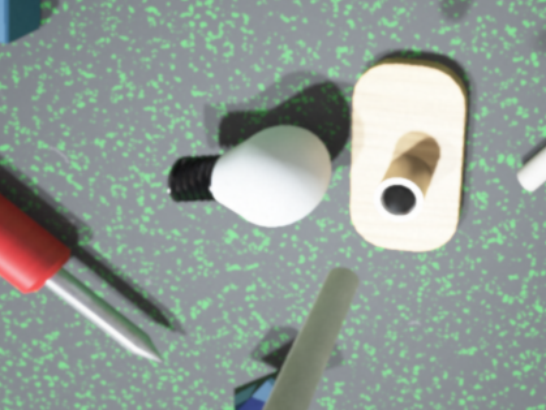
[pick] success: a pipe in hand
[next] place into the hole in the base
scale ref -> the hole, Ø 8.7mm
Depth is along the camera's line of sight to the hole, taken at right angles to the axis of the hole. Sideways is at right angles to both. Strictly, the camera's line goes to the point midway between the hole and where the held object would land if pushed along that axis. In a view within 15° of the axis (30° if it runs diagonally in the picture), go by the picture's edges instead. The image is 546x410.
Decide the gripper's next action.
Swing the pipe's back end 4 degrees nearer to the camera, pivoting on its leading end. Shift the pipe 4 mm to the right and 7 mm further from the camera. Then push it straight in.
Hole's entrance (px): (398, 200)
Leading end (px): (342, 280)
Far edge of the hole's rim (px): (392, 213)
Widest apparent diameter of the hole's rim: 33 px
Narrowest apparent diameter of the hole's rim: 29 px
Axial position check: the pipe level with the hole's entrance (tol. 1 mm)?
No
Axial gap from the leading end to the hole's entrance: 39 mm
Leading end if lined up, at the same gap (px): (348, 314)
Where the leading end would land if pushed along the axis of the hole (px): (394, 172)
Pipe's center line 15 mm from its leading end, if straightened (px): (314, 339)
